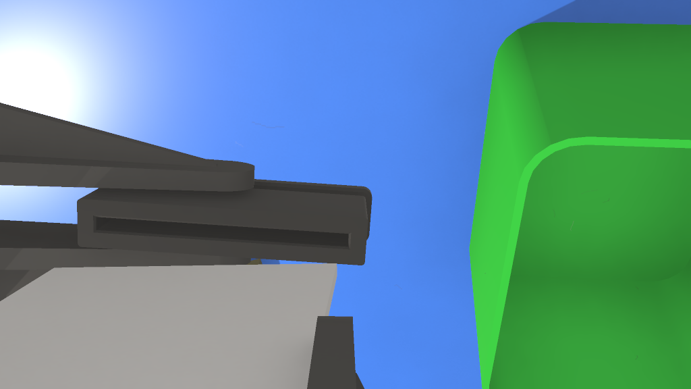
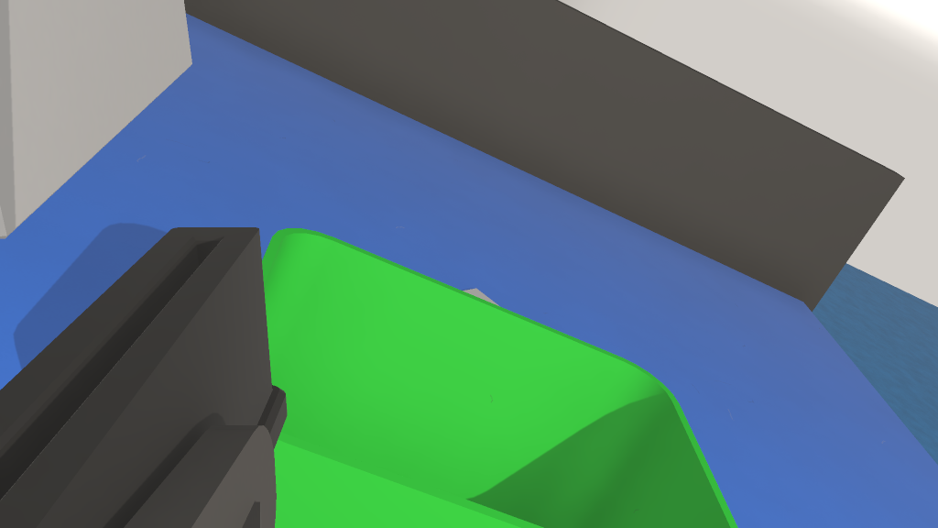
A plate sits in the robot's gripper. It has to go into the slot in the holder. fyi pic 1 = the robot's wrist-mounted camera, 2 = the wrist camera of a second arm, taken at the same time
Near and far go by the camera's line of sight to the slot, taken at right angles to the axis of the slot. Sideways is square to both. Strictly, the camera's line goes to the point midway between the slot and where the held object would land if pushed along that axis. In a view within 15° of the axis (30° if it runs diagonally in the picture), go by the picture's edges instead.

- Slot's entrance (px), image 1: (222, 232)
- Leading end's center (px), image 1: (194, 271)
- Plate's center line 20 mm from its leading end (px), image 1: (155, 314)
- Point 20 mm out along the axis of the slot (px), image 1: (199, 264)
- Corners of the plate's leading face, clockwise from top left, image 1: (55, 267), (336, 263), (336, 274), (56, 278)
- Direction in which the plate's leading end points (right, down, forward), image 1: [0.05, -0.19, 0.98]
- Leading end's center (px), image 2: (117, 123)
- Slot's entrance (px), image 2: (124, 329)
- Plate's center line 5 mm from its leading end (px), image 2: (105, 55)
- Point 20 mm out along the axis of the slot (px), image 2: (90, 81)
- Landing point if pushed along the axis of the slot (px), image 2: (145, 336)
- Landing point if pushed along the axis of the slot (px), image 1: (214, 242)
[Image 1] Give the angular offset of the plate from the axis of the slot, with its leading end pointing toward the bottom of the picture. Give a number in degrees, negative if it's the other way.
+1
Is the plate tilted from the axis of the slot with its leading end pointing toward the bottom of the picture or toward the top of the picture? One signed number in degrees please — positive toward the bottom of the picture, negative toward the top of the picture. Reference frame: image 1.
+1
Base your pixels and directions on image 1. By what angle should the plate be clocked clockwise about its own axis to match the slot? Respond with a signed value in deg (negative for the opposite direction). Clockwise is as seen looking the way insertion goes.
+6
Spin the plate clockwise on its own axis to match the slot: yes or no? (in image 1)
Yes
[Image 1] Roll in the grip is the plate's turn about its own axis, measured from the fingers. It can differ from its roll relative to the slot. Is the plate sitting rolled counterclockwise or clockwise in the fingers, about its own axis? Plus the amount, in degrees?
3° counterclockwise
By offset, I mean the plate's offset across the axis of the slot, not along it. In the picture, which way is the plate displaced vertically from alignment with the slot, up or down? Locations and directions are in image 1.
Down
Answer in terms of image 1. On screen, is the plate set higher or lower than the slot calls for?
lower
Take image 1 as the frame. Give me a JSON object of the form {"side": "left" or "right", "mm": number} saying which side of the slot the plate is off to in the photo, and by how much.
{"side": "left", "mm": 2}
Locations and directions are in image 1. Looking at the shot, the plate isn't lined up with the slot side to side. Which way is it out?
Left
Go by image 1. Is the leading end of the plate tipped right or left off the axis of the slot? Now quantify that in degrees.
3° right
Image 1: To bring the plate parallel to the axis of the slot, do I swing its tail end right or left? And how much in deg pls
3° right
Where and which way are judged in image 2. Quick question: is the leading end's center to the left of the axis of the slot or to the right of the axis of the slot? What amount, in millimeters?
1 mm right
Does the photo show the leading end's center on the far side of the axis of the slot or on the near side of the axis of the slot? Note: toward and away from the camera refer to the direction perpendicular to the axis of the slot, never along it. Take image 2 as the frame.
Near side
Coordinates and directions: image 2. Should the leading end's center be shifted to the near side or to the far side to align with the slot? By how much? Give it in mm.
2 mm to the far side
